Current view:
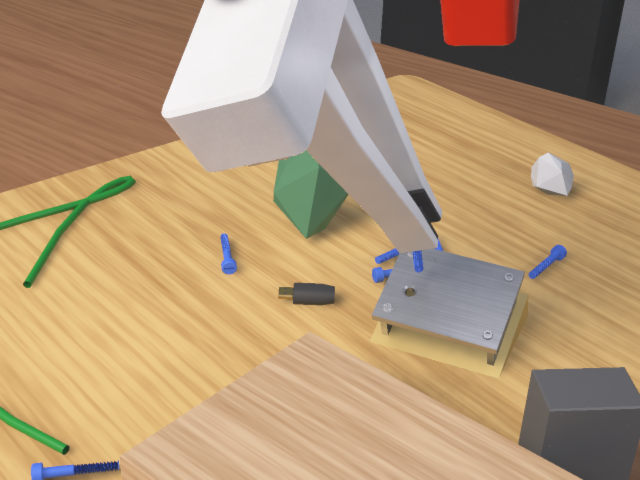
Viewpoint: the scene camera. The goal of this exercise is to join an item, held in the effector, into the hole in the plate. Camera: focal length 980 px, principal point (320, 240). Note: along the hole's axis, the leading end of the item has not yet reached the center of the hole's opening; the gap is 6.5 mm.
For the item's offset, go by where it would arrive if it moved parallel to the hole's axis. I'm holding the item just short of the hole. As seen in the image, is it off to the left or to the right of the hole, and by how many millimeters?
To the right, 4.7 mm

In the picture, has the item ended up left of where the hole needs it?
No

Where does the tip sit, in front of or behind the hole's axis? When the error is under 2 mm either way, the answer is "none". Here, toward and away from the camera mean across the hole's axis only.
behind

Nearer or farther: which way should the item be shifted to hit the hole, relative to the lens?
Nearer

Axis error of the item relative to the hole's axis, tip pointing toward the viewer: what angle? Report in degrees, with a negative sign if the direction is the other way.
0

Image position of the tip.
(419, 269)

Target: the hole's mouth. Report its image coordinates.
(409, 290)

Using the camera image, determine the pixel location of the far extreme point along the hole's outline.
(409, 286)

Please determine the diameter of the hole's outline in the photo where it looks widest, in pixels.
11 px

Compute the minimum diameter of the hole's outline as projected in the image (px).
9 px

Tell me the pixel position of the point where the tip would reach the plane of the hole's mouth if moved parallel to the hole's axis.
(419, 277)
